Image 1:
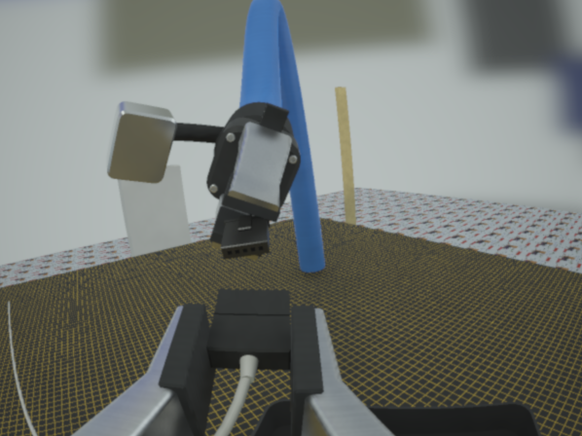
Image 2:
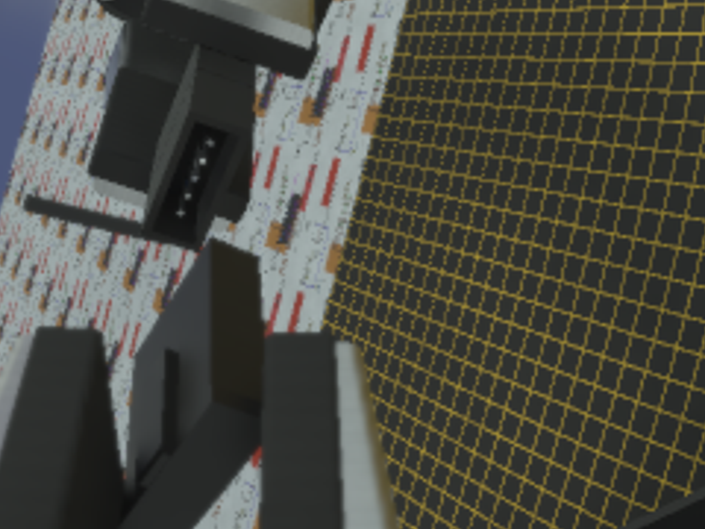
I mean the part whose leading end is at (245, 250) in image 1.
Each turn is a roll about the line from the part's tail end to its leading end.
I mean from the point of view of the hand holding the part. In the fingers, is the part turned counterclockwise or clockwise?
Clockwise

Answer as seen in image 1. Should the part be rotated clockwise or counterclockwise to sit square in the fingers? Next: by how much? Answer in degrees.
Clockwise, 29°
